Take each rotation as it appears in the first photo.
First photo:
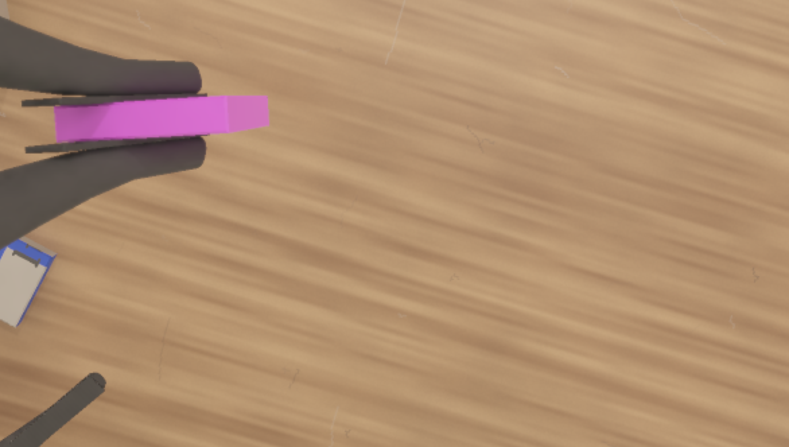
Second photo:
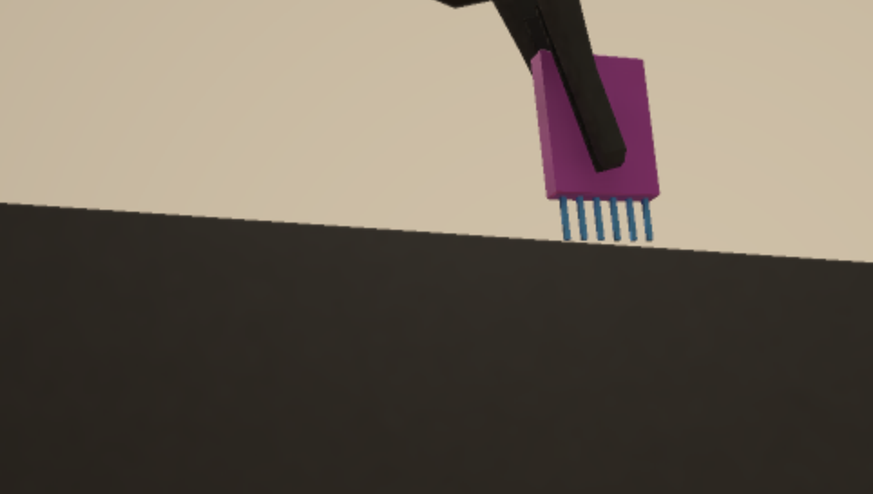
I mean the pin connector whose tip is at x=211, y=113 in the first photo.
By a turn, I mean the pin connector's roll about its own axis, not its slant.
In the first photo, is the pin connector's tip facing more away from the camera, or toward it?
away
